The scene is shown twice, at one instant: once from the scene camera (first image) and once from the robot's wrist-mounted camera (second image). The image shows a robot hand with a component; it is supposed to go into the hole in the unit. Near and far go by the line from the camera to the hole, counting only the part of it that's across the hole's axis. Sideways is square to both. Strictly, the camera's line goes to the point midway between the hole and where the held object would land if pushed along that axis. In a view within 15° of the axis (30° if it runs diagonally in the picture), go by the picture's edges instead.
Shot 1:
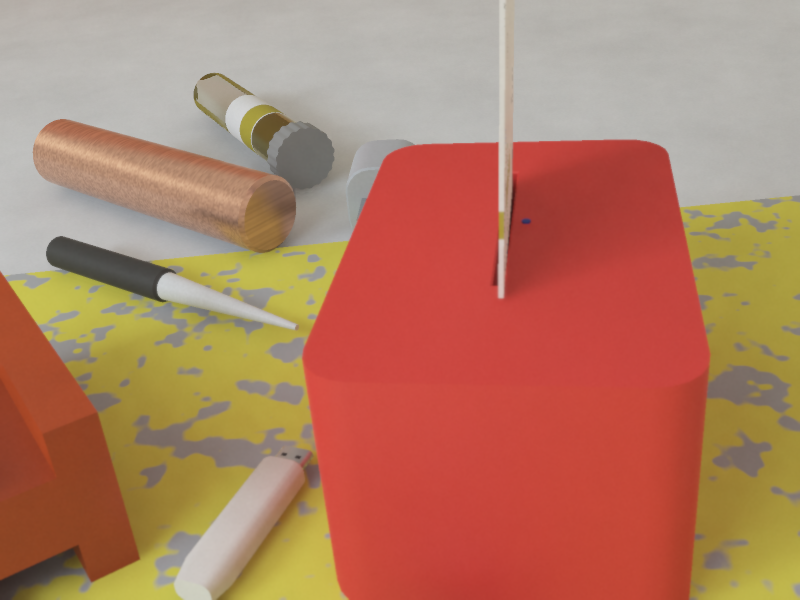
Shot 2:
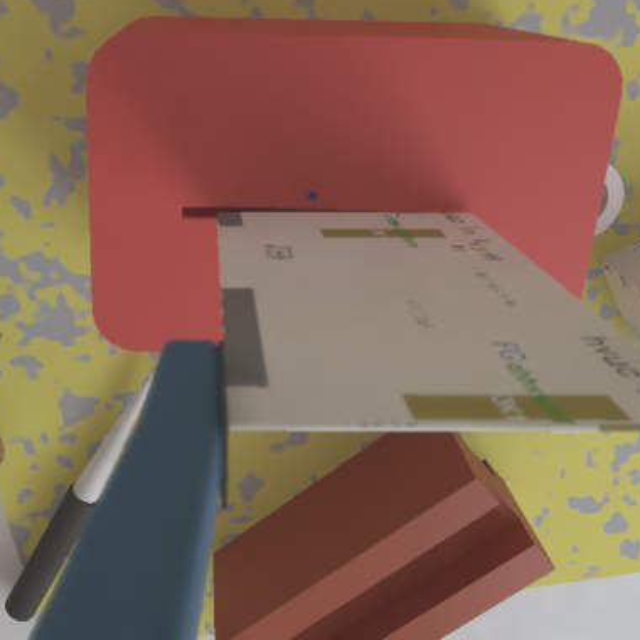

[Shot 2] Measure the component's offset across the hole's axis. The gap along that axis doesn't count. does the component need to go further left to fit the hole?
yes
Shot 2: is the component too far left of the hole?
no
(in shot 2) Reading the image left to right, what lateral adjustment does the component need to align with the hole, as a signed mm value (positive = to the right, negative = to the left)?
-6.2 mm
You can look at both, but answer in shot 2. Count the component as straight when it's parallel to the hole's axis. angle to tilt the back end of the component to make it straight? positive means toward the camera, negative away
-2°
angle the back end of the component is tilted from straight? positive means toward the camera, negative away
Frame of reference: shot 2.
+2°
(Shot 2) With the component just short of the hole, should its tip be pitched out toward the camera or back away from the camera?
Out toward the camera
